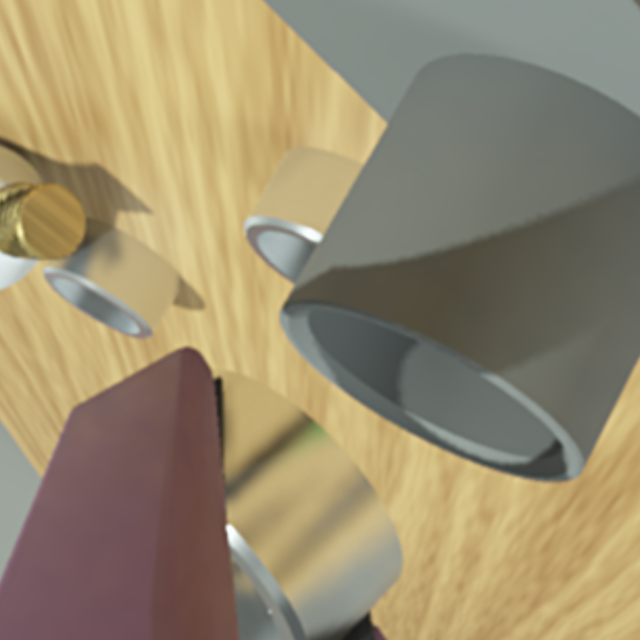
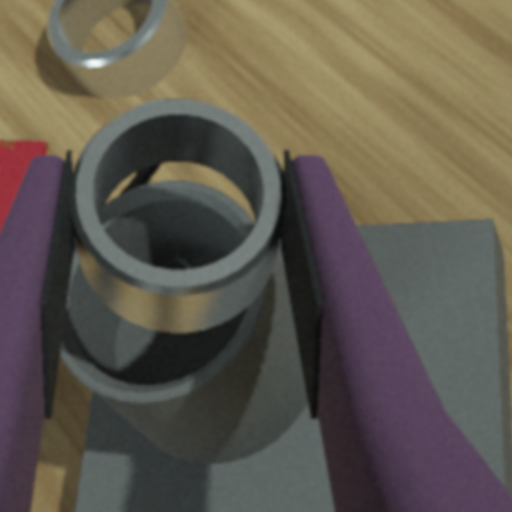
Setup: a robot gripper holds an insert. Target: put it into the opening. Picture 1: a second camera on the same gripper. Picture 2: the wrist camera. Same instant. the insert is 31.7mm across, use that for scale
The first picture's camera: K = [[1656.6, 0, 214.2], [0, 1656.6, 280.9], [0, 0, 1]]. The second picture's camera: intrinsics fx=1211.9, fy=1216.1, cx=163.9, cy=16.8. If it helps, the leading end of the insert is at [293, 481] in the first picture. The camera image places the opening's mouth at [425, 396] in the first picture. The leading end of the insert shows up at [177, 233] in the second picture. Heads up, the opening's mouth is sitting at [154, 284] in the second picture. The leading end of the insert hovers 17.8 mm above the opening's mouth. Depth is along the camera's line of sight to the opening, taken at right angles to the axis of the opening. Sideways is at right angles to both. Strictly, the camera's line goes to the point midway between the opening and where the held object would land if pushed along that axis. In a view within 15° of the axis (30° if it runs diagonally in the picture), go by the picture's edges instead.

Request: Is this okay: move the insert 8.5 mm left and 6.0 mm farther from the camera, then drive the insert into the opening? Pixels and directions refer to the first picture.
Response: No. That move goes the wrong way. Swing the insert's back end 15° right and 13° farther from the camera, pivoting on its leading end. Move the insert 8.5 mm right and 6.0 mm farther from the camera. Then guide it straight in.

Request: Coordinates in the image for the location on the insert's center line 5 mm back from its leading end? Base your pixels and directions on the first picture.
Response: [263, 510]

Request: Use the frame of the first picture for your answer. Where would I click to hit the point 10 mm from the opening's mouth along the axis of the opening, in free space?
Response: [385, 468]

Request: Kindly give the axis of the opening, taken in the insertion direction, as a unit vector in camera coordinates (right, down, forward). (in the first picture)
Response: [0.49, -0.83, 0.27]

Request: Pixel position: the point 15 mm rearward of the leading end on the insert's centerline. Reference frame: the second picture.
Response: [178, 191]

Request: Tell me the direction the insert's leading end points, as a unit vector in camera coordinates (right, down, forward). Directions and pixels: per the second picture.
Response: [0.00, 0.56, 0.83]

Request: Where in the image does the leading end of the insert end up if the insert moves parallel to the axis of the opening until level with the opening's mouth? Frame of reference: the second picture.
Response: [212, 279]

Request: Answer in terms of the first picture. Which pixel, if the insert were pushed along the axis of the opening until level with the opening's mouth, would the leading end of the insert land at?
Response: [367, 348]

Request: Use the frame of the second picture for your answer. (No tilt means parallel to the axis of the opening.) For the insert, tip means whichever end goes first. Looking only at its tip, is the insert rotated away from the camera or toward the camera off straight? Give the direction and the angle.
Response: Away from the camera, 14°

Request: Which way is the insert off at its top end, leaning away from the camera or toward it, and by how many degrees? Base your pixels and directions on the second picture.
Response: Toward the camera, 14°
